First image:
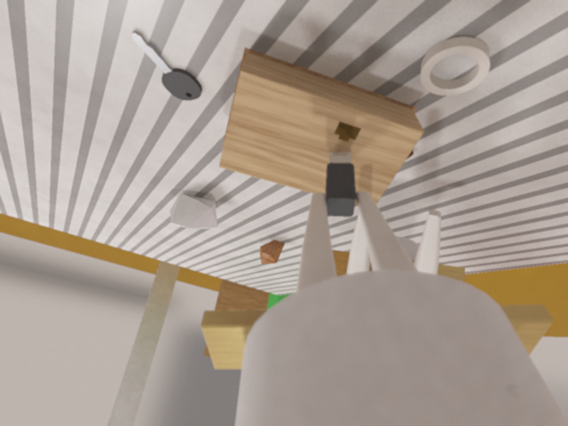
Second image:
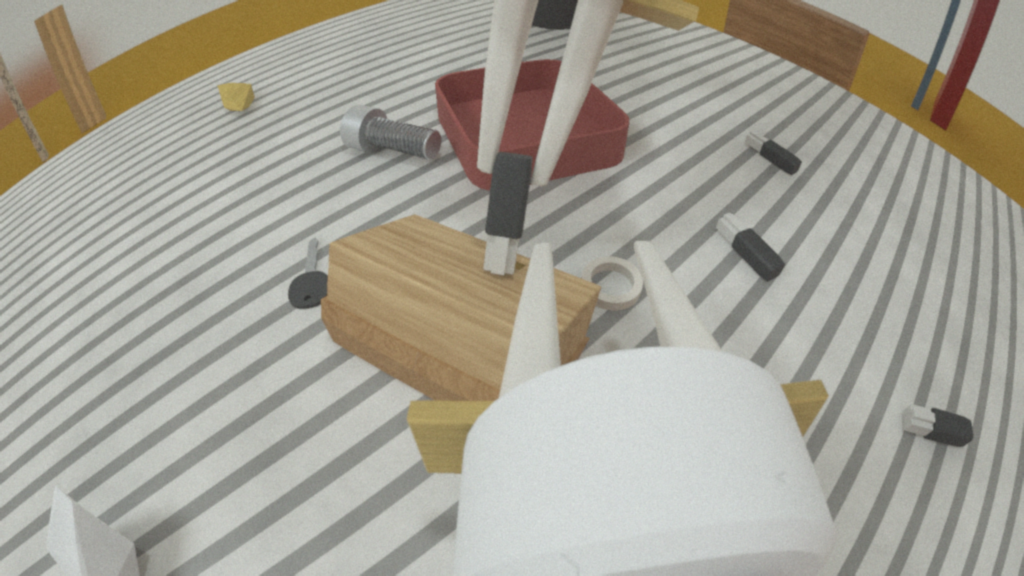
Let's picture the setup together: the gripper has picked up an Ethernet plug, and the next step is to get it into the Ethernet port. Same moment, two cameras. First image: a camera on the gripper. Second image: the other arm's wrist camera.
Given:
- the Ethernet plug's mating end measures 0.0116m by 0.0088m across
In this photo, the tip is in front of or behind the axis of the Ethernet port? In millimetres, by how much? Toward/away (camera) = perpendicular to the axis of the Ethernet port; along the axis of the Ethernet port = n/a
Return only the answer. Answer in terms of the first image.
behind, 13.6 mm
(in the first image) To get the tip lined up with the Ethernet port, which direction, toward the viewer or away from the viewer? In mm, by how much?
toward, 13.6 mm
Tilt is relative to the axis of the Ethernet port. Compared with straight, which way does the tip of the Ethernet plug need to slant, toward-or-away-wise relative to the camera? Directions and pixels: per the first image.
Toward the camera
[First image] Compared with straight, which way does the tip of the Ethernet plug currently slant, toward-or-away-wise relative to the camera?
Away from the camera
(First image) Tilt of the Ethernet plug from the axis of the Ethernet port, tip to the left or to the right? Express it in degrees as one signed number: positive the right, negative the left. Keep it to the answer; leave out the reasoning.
4
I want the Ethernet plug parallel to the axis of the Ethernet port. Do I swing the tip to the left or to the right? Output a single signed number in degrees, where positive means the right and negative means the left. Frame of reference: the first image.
-4
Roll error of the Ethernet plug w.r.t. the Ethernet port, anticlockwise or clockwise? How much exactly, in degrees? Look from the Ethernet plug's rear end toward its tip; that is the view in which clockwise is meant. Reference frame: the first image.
anticlockwise, 21°
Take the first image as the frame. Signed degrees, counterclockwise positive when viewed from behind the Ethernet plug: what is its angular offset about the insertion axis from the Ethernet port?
+21
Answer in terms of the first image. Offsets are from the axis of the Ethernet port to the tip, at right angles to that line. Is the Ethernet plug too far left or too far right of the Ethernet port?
left
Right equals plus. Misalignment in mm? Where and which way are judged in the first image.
-6.4 mm
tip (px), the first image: (339, 157)
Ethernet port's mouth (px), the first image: (347, 131)
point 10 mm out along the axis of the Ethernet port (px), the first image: (349, 140)
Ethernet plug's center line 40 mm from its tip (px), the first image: (340, 200)
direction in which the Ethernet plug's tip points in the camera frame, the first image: [0.12, -0.64, 0.76]
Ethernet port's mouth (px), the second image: (510, 262)
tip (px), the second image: (499, 269)
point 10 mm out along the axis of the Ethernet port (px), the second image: (515, 240)
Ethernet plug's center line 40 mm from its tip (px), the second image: (512, 169)
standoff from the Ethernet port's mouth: 2.3 mm
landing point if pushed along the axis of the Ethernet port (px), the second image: (498, 274)
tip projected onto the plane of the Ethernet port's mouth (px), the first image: (339, 155)
